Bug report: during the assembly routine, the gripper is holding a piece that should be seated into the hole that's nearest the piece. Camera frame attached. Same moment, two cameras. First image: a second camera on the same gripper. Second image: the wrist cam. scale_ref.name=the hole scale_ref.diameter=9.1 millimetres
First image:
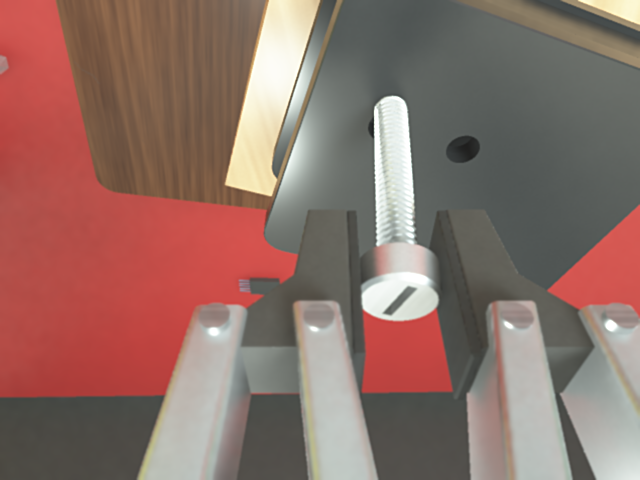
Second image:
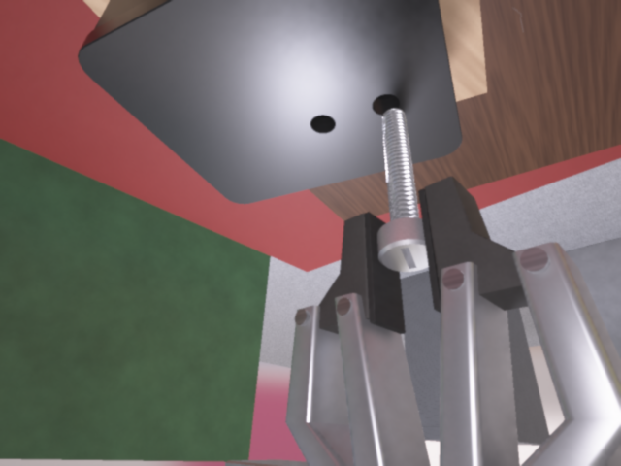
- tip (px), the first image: (390, 108)
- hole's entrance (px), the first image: (385, 127)
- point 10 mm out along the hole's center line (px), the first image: (389, 150)
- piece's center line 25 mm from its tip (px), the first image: (393, 178)
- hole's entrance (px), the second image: (385, 105)
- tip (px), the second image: (393, 117)
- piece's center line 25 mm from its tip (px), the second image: (399, 170)
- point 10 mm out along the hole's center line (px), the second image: (387, 127)
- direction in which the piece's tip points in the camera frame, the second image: [0.05, -0.81, 0.58]
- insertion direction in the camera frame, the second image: [0.04, -0.87, 0.50]
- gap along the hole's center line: 0.5 mm
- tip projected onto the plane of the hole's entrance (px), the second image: (393, 116)
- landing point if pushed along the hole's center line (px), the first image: (390, 107)
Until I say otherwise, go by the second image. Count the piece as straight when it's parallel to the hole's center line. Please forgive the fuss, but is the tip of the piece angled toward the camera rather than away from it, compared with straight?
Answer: No
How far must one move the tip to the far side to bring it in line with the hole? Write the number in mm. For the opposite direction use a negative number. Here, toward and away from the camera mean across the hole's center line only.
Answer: -5.4
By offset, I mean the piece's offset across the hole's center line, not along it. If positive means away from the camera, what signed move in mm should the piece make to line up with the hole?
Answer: -5.4 mm
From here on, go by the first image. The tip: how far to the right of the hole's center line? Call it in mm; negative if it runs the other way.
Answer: 2.0
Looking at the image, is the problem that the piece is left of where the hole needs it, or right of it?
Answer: It's right of it.
